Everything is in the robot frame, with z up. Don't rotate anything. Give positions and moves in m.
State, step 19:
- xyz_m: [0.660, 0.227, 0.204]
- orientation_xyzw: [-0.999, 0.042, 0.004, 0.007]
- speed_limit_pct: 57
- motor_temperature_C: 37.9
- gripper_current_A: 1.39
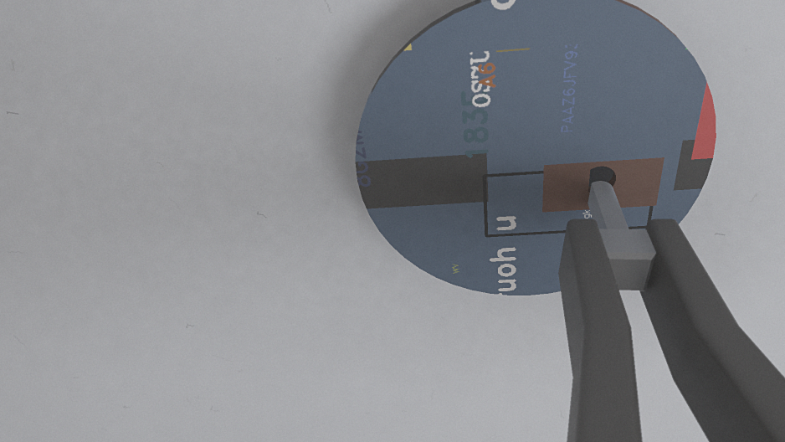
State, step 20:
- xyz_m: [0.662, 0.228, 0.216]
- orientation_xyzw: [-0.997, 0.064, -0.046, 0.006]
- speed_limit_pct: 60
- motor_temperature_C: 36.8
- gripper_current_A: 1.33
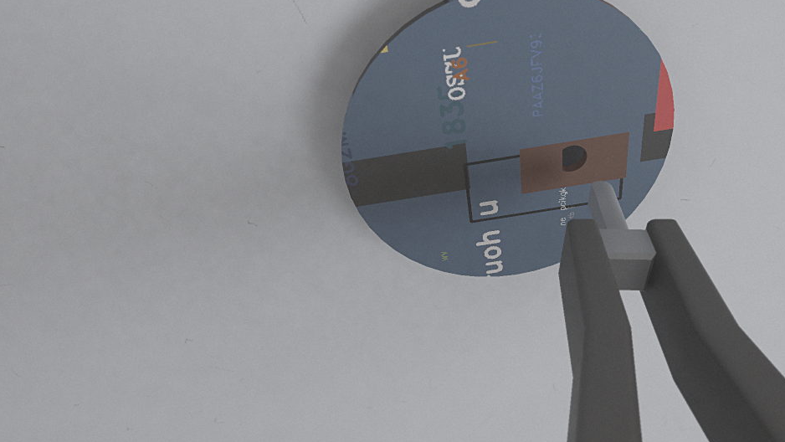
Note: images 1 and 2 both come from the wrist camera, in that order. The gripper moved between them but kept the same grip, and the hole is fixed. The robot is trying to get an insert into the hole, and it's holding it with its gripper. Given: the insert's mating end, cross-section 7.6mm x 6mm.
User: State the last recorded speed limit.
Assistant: 60%
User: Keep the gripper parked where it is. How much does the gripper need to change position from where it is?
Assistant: [0.000, 0.000, 0.000]
